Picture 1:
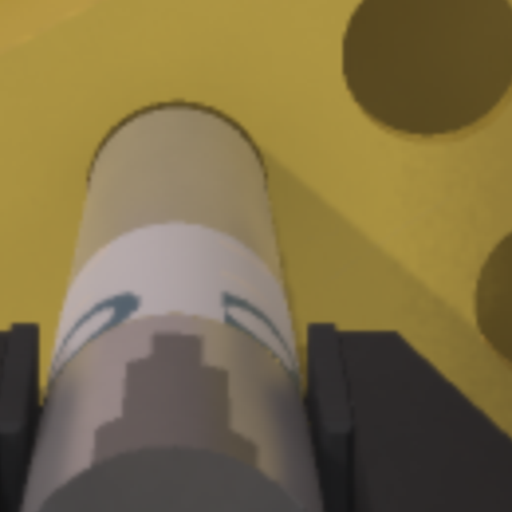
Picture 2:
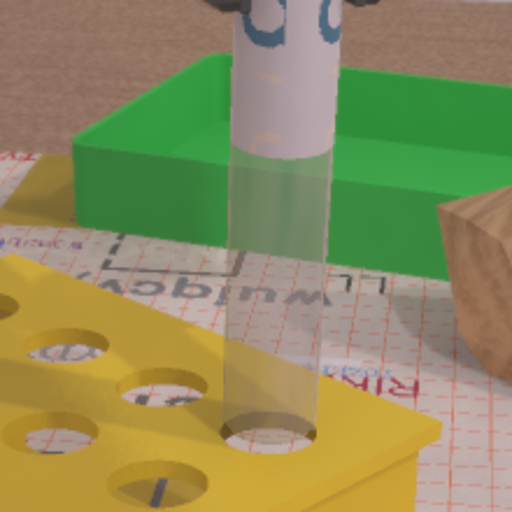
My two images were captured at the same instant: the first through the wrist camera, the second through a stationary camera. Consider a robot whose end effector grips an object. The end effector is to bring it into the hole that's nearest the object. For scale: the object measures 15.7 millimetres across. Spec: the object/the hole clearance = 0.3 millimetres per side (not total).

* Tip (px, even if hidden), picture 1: (177, 193)
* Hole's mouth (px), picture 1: (177, 189)
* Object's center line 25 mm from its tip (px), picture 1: (176, 255)
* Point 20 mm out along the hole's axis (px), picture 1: (177, 255)
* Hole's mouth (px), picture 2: (268, 432)
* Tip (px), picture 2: (268, 422)
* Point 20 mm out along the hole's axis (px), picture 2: (270, 322)
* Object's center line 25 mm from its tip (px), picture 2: (275, 288)
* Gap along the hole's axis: 1.8 mm
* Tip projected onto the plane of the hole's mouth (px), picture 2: (268, 432)
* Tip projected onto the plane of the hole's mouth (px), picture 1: (177, 188)

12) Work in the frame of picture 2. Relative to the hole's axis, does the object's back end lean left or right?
Right

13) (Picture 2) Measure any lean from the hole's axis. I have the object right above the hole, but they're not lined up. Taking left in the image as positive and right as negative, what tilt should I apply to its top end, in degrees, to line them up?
1.6°

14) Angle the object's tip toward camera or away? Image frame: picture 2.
toward

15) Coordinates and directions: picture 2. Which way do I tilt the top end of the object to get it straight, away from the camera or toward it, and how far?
Away from the camera, 4.2 degrees

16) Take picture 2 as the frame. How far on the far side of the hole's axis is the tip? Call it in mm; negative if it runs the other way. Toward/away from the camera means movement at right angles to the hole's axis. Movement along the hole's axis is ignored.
-0.1
